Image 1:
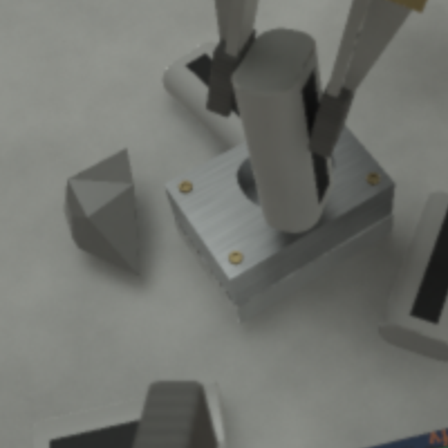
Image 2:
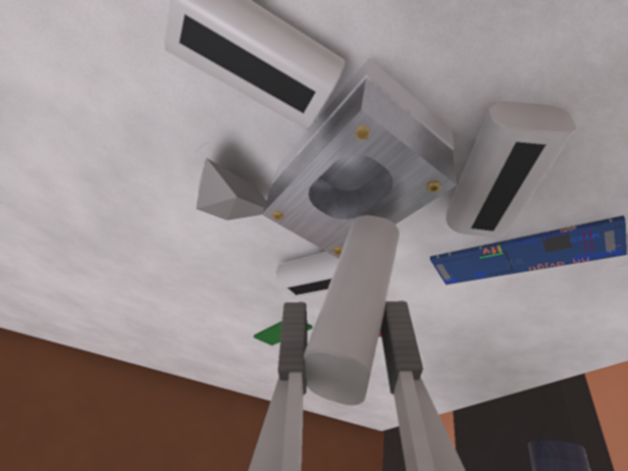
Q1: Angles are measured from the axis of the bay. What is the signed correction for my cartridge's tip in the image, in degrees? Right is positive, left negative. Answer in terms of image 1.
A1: -4°

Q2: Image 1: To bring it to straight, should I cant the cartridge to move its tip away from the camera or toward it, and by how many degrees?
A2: Tip away from the camera, 10°

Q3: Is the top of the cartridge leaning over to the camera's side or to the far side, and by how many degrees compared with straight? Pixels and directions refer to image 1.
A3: To the far side, 10 degrees.

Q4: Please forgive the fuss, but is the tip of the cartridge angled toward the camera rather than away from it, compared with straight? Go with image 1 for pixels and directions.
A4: Yes

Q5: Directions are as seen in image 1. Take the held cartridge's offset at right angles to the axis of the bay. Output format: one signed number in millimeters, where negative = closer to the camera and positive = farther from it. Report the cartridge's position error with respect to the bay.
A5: -19.8

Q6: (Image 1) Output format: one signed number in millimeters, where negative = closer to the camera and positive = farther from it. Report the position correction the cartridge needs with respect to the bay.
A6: 19.8

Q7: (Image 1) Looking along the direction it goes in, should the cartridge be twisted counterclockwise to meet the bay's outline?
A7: No.

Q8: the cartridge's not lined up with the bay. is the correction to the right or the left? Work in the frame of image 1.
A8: to the left

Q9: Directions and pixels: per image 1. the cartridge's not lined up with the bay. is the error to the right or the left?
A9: to the right

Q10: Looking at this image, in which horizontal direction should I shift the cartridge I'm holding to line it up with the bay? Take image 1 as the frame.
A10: To the left.
